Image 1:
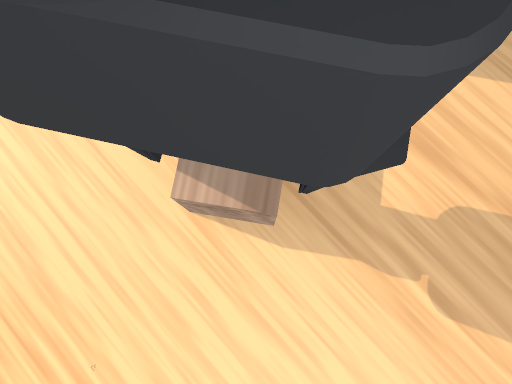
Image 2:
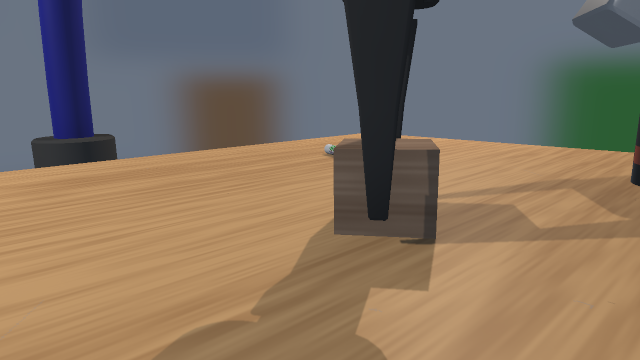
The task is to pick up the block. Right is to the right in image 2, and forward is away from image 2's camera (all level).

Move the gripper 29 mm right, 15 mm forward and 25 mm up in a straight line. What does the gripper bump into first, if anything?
The block
